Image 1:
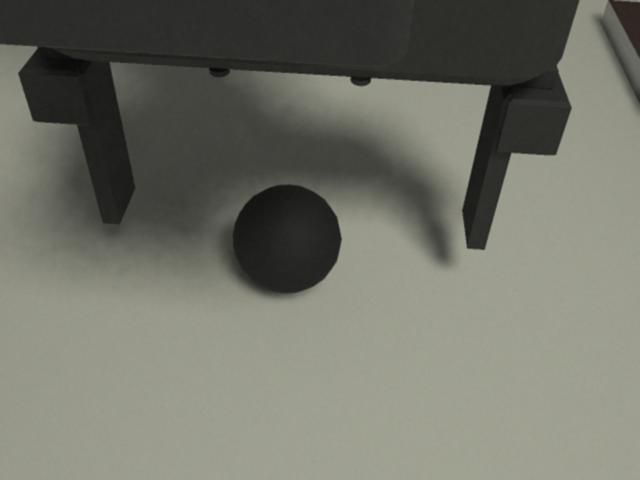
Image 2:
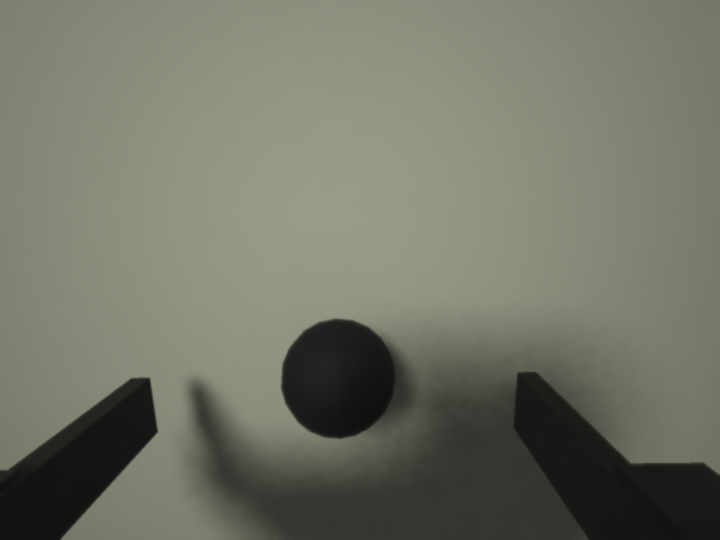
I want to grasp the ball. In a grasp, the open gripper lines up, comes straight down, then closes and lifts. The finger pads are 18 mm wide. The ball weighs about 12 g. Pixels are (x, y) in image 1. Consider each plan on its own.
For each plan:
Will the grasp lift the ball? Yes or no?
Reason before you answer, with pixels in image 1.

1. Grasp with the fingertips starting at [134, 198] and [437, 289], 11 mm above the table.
Way in: clear.
The fingers overlap it by 23 mm from their tips.
Width at the pads: 32 mm
Once gripped, the pads press on it head-on.
Weight: about 12 g
Center of mass: [287, 238], 3 mm horizontally from the middle of where it's gripped
The pads can hold that.
Answer: Yes

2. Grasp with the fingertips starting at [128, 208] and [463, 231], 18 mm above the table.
Way in: clear.
The fingers overlap it by 15 mm from their tips.
Width at the pads: 32 mm
Once gripped, the pads press on it about 10° from head-on.
Weight: about 12 g
Center of mass: [287, 238], 7 mm horizontally from the middle of where it's gripped
The pads can hold that.
Answer: Yes
